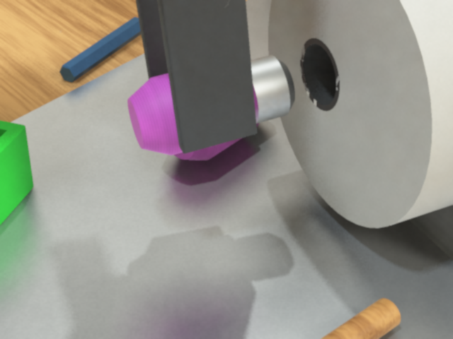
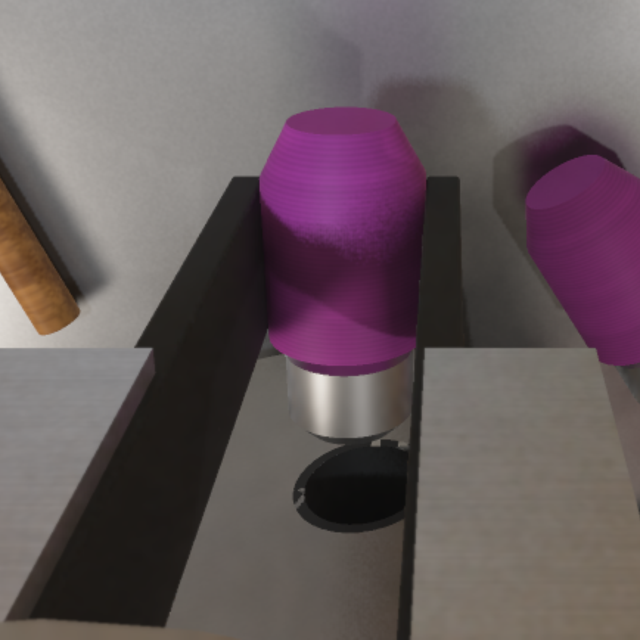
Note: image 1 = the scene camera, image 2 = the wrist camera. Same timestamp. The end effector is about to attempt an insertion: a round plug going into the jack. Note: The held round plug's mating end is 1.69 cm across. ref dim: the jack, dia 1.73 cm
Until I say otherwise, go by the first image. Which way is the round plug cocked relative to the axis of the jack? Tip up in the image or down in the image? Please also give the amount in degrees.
Up, 1°
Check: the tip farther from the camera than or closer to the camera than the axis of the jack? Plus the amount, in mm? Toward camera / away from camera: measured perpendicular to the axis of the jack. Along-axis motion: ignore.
0 mm
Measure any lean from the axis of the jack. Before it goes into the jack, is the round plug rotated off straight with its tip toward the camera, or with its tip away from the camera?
It's rotated with its tip toward the camera.
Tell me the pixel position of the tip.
(286, 83)
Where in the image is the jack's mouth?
(319, 74)
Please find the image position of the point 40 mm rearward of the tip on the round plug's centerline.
(145, 121)
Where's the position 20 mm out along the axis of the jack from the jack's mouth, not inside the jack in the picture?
(255, 90)
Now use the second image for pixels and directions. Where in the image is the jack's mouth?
(364, 483)
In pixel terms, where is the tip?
(351, 422)
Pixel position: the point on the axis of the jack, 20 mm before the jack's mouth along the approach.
(341, 364)
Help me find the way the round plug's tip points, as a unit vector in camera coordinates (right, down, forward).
[0.00, 0.94, 0.35]
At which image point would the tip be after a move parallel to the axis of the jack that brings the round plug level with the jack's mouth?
(363, 483)
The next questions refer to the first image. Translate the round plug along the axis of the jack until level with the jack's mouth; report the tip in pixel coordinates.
(319, 75)
